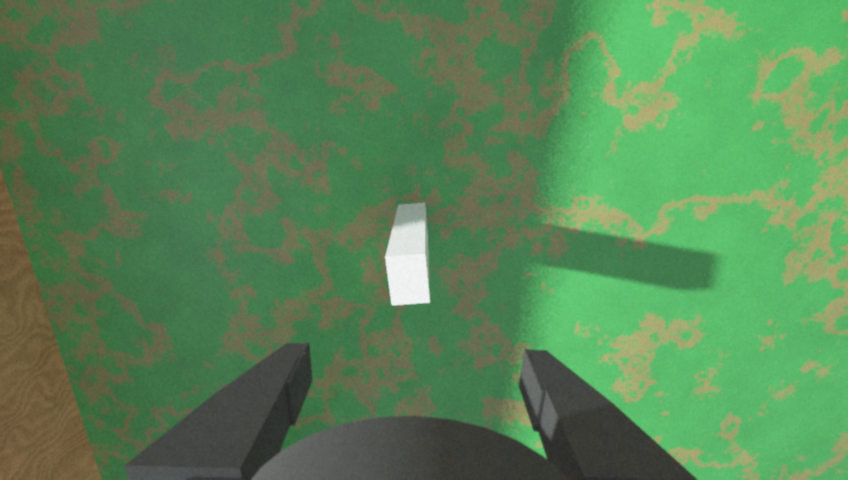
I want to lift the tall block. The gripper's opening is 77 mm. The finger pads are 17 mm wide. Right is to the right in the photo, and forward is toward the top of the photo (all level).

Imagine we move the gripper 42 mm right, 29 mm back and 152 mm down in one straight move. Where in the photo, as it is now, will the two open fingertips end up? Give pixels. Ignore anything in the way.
[425, 264] and [525, 267]

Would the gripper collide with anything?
Yes.
